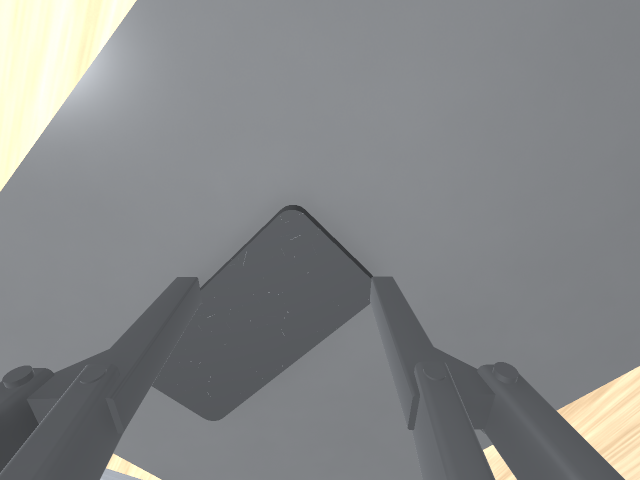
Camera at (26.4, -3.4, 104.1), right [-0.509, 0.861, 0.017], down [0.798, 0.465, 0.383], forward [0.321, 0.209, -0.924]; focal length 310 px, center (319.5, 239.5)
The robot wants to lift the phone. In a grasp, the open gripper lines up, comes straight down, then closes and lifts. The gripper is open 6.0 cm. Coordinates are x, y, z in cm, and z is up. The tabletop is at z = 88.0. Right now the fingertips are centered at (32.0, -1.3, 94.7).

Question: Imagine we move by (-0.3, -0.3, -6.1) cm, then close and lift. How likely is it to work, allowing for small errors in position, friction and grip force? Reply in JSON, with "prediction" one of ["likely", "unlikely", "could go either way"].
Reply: {"prediction": "unlikely"}

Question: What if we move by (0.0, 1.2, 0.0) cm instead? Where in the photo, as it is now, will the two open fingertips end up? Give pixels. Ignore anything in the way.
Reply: (231, 304) and (398, 303)

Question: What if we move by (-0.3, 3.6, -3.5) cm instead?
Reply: (298, 279) and (423, 278)

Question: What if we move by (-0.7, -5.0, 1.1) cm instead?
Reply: (26, 213) and (242, 214)

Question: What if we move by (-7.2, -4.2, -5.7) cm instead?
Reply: (219, 45) and (362, 47)
